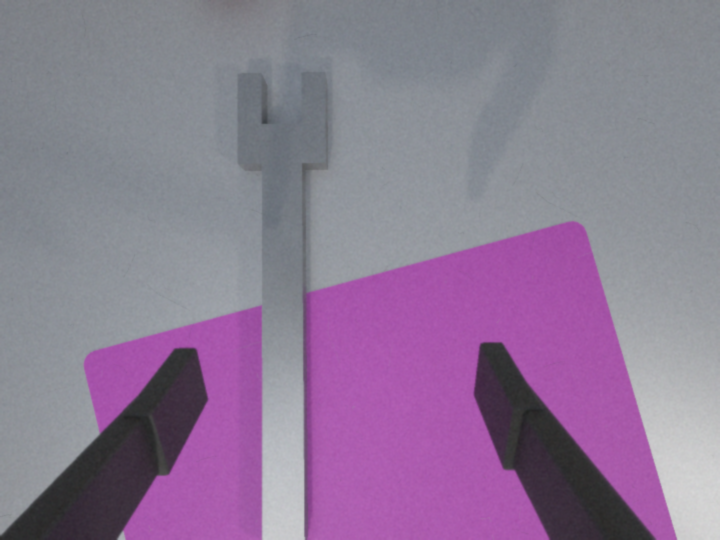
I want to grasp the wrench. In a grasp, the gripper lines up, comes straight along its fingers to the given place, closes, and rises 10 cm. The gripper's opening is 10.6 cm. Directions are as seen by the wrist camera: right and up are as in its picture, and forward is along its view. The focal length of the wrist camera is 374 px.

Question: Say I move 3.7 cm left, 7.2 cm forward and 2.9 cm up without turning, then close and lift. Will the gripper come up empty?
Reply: No.

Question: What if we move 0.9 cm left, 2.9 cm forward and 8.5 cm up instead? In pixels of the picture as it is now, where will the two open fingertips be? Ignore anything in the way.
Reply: (208, 174) and (436, 169)

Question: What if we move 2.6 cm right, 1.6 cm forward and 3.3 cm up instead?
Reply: (278, 288) and (523, 283)

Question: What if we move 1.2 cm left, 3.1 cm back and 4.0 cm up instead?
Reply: (123, 271) and (468, 264)

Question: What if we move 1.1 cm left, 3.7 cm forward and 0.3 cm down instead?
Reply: (211, 360) and (429, 356)

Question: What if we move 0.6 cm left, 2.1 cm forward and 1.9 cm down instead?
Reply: (210, 405) and (448, 400)

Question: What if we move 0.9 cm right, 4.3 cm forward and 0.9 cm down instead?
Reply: (257, 369) and (467, 365)

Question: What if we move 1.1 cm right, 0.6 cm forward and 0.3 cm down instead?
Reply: (237, 378) and (499, 374)

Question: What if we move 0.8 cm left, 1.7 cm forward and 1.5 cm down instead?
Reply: (201, 398) and (445, 394)
